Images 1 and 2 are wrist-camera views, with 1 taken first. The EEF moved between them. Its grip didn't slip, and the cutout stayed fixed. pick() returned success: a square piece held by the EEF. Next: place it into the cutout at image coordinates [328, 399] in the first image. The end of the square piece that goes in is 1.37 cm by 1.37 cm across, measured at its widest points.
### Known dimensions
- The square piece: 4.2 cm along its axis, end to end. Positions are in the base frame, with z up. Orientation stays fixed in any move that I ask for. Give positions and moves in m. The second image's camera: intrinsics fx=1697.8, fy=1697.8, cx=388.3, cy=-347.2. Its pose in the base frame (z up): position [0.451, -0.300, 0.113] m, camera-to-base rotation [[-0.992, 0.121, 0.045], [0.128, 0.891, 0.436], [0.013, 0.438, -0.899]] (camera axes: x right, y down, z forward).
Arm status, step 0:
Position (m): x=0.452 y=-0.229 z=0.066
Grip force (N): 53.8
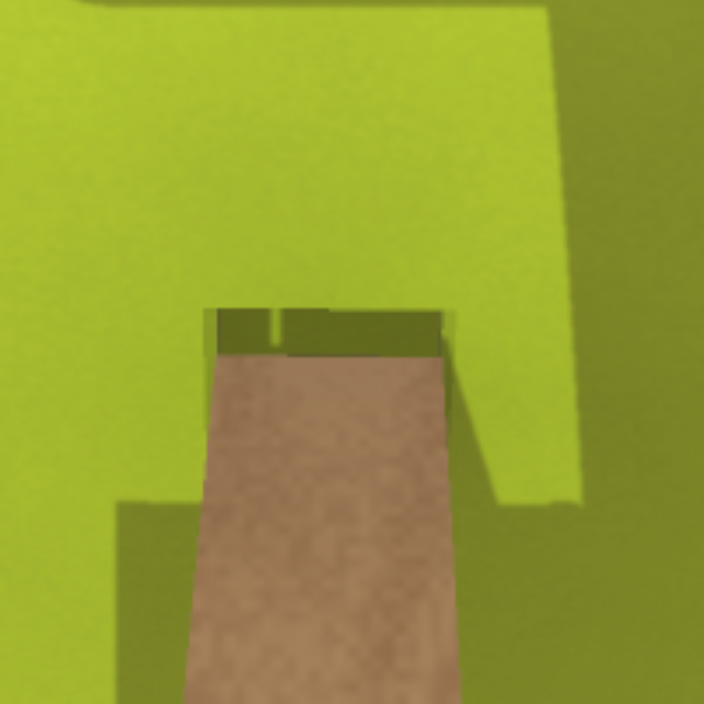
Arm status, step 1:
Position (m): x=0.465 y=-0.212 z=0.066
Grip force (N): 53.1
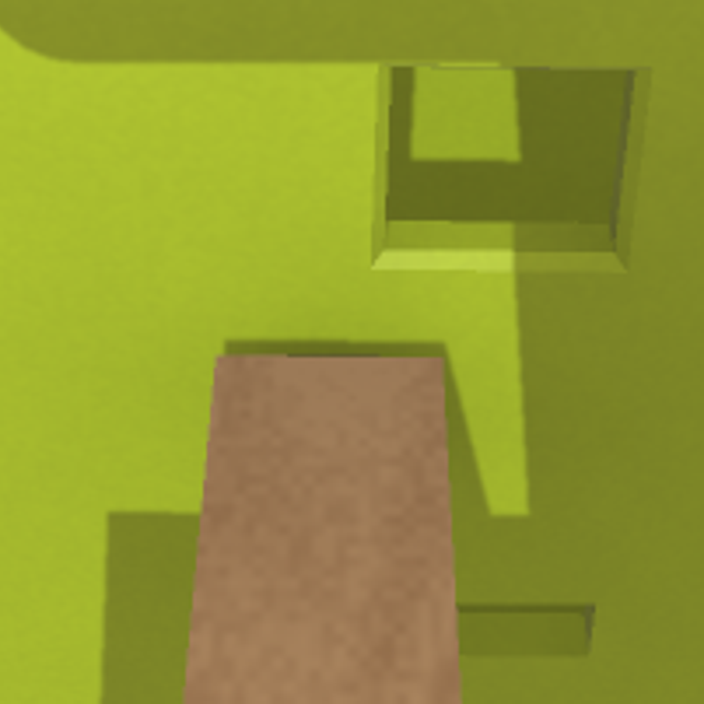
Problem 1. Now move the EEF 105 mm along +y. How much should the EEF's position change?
x=0.000 y=0.105 z=0.000
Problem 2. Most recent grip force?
53.1 N
